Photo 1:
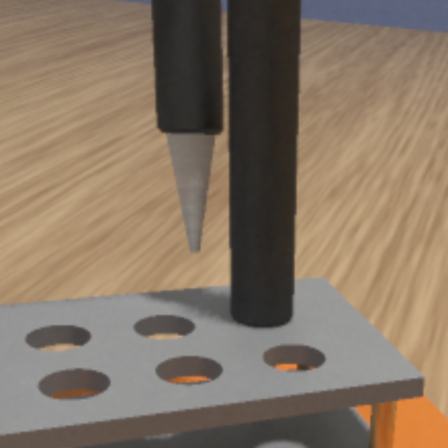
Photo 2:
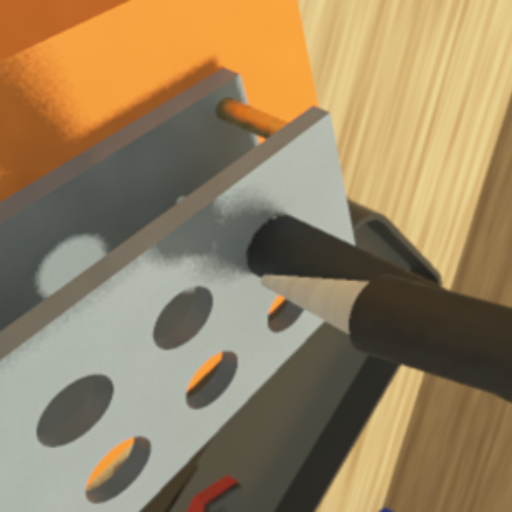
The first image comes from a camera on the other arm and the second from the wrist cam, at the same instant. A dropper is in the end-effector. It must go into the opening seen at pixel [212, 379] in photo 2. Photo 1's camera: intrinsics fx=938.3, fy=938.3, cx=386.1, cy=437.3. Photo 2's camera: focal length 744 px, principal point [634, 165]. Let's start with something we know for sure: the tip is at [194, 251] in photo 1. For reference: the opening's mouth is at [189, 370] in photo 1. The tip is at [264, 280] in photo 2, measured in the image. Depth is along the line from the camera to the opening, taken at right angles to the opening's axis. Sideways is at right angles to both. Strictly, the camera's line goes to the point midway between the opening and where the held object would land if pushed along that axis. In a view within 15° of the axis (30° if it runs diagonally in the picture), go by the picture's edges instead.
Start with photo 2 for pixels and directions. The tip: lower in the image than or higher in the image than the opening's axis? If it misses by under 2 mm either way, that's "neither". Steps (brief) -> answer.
Tip at [264, 280], opening at [212, 379]
Gap along the axis ≈ 12.2 mm
Pushed straight in, it lands at [211, 253]
Its miss has a component of 112.1 px up in the image
Scale that way ≈ 5.84 px/mm
Offset = 112.1 / 5.84 = 19.2 mm
Final answer: higher

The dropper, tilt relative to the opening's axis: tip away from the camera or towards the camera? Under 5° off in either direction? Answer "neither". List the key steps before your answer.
If it were straight, the dropper would be seen about 57° from end-on
It's seen about 48° from end-on
Its rear end leans 57 - 48 = 9° towards the camera, so its tip points away from the camera
Final answer: away

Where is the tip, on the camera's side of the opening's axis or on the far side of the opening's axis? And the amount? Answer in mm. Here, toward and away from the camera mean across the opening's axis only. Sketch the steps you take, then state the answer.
Photo 2: tip at [264, 280], opening at [212, 379]
Photo 1: tip at [194, 251], opening at [189, 370]
Let g be the gap along the axis, d the offset away from photo 2's camera, and s the offset downward in photo 2
s ≈ -19.2 mm
In photo 2 it looks -3.2 mm out along the axis: 0.84 g + 0.53 d + 0.03 s = -3.2
In photo 1 it looks 24.4 mm out along the axis: 0.9 g - 0.36 d - 0.25 s = 24.4
Solving: g = 12.1 mm, d = -24.2 mm
Final answer: camera's side, 24.2 mm

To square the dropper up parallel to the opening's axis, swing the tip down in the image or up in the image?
up
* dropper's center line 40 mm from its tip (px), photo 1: [187, 43]
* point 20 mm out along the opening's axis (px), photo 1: [185, 267]
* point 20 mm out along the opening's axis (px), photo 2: [293, 424]
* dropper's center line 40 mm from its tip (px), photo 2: [457, 336]
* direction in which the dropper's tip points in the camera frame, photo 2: [-0.93, -0.17, 0.33]
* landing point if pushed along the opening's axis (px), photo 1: [196, 306]
